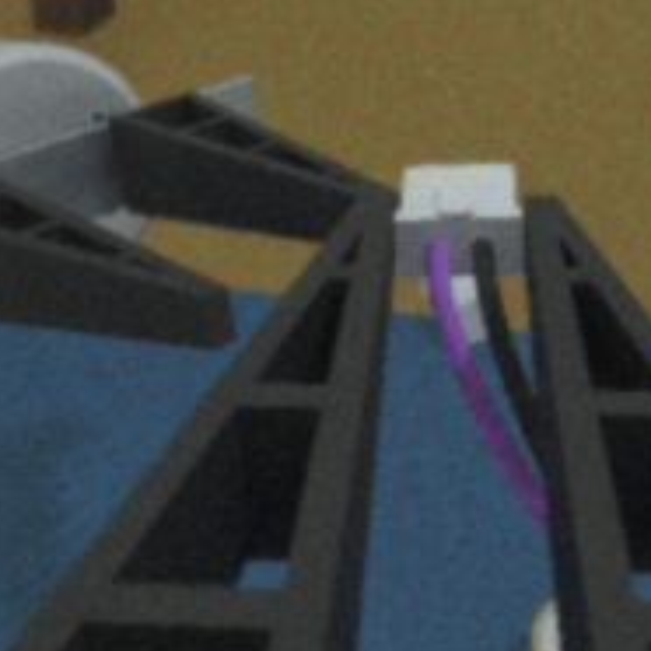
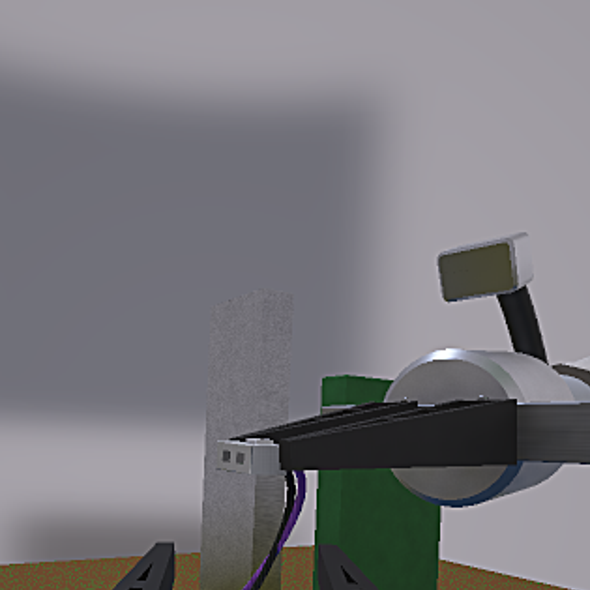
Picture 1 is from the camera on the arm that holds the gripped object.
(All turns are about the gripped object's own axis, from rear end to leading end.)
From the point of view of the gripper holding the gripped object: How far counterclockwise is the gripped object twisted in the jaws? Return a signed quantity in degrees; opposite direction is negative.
+3

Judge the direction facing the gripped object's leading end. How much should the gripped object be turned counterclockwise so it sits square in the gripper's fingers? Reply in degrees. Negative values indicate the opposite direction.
+3

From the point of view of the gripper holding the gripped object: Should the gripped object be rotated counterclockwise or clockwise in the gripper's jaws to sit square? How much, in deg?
3° clockwise

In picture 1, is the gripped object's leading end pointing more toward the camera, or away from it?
away
